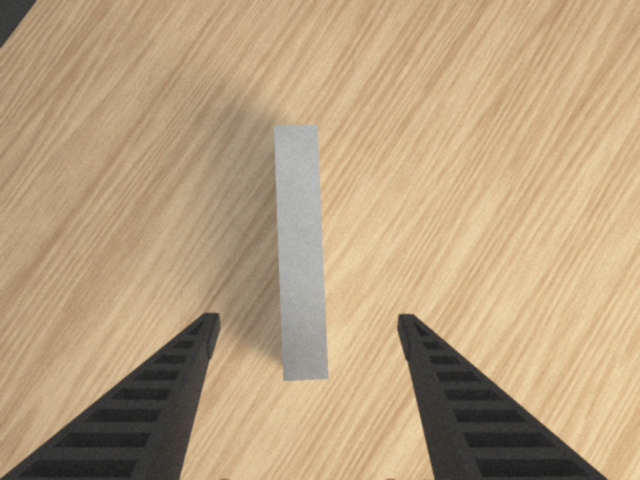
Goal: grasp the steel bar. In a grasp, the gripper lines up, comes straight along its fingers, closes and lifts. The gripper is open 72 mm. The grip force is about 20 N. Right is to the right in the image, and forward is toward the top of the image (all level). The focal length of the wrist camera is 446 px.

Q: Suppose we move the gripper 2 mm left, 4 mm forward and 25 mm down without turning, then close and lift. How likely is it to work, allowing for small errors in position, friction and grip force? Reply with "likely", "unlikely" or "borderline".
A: unlikely
